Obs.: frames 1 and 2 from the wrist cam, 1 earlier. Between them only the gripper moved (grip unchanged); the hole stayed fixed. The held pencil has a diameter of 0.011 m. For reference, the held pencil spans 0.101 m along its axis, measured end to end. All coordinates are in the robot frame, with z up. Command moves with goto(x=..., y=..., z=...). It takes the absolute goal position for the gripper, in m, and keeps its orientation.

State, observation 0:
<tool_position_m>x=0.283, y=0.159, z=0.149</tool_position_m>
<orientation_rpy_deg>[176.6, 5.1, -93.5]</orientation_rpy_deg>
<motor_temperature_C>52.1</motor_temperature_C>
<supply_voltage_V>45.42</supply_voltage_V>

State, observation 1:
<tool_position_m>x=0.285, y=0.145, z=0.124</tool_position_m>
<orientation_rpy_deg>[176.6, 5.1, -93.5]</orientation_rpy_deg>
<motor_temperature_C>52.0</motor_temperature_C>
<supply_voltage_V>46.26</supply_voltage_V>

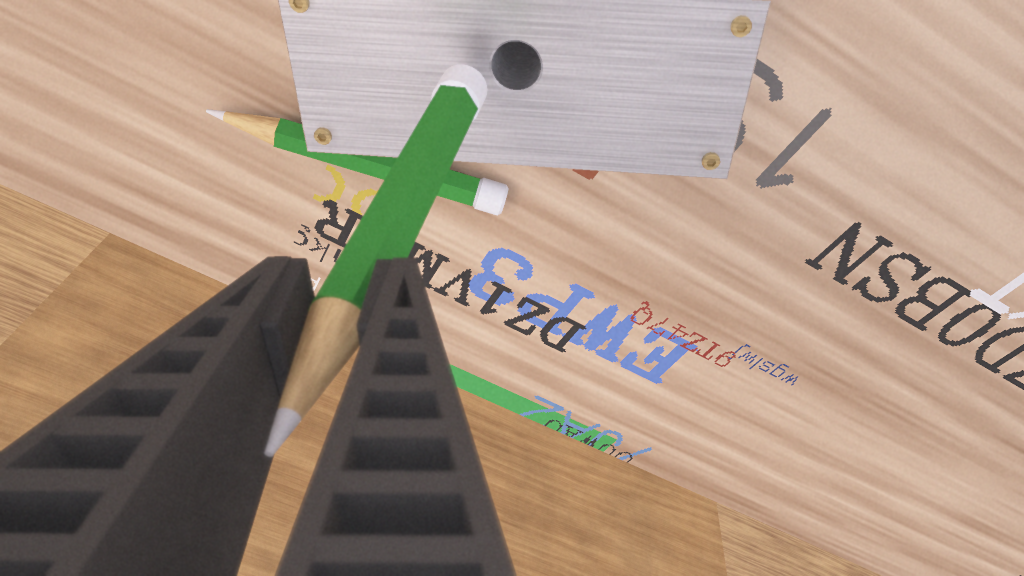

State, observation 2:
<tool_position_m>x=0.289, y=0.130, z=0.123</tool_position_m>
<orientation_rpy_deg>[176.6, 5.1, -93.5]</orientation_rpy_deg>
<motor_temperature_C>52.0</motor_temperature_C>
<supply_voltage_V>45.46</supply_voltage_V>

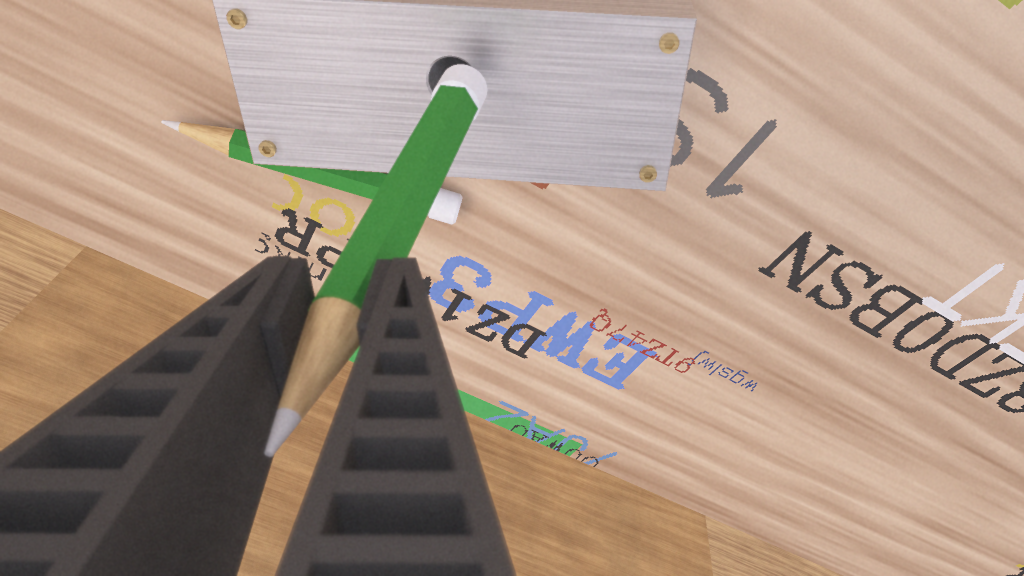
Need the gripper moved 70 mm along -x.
goto(x=0.219, y=0.130, z=0.123)
